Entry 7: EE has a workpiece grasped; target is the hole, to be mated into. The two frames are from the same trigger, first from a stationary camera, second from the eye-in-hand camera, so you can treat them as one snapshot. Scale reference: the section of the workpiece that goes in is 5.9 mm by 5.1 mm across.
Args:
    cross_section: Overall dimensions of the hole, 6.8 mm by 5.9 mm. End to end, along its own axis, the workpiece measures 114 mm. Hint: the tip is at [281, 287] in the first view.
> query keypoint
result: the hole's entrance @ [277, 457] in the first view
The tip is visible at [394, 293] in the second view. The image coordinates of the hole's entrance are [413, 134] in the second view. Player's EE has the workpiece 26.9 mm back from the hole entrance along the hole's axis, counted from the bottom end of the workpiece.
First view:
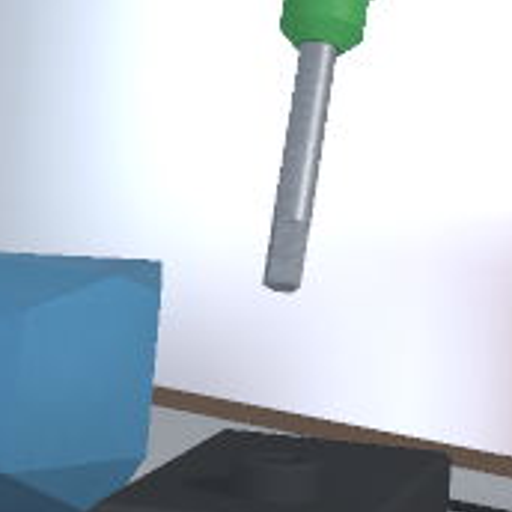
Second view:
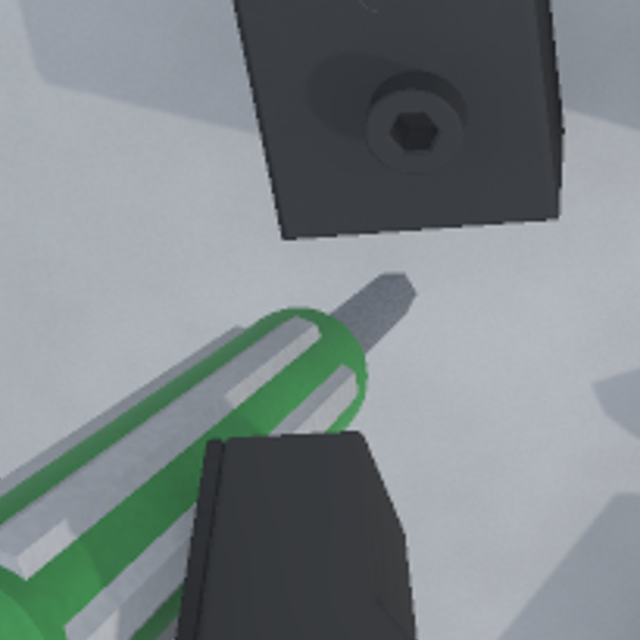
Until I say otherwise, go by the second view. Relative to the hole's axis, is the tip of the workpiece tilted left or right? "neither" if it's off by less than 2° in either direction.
Right
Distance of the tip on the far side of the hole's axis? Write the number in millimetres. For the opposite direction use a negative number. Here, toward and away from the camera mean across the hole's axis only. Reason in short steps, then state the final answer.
The second view: tip at [394, 293], hole at [413, 134]
The first view: tip at [281, 287], hole at [277, 457]
Let g be the gap along the axis, d the offset away from the second view's camera, and s the offset to the right in the second view
s ≈ 2.1 mm
In the second view it looks 19.7 mm out along the axis: 0.52 g + 0.85 d - 0.01 s = 19.7
In the first view it looks 25.3 mm out along the axis: 0.98 g - 0.15 d - 0.09 s = 25.3
Solving: g = 27.0 mm, d = 6.7 mm
=> +6.7
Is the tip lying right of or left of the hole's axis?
Right
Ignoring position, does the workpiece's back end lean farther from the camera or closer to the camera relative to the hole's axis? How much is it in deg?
24° closer
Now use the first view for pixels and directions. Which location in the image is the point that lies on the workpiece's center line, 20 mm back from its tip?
[300, 165]
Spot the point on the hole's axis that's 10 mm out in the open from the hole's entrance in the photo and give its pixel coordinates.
[282, 392]
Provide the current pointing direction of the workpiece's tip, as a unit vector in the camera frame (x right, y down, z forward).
[-0.09, 0.89, -0.44]
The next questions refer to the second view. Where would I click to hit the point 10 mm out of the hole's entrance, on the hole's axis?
[404, 172]
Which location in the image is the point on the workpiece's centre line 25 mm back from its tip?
[344, 337]
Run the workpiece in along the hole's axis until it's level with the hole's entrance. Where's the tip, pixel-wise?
[419, 177]
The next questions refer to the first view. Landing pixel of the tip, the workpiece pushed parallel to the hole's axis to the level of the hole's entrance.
[265, 464]
